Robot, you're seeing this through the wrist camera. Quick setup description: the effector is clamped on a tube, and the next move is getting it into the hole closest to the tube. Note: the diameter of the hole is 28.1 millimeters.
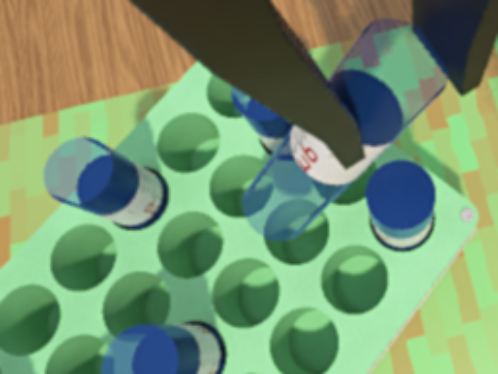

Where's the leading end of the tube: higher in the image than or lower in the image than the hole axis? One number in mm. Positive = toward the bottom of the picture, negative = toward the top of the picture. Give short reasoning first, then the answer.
Tip at (276,208), hole at (296,231)
Gap along the axis ≈ 46.1 mm
Pushed straight in, it lands at (297,227)
Its miss has a component of 3.5 px toward the top of the picture
Scale that way ≈ 2.39 px/mm
Offset = 3.5 / 2.39 = 1.5 mm
=> -1.5
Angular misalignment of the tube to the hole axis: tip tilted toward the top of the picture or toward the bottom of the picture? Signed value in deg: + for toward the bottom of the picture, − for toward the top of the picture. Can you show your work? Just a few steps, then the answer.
Tip at (276,208)
50 mm back along its center line: (333,142)
If it were straight, that would be at (240,177)
The difference has a component of 41.4 px toward the top of the picture
At about 3.39 px/mm, that's 41.4 / 3.39 = 12.2 mm
Its tail end leans asin(12.2 / 50) = 14° that way, so its tip points toward the bottom of the picture
=> 14
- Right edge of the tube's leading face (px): (305,215)
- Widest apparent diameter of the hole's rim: 68 px
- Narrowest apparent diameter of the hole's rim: 65 px
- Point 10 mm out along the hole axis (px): (292,227)
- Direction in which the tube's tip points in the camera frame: [-0.47, 0.50, 0.73]
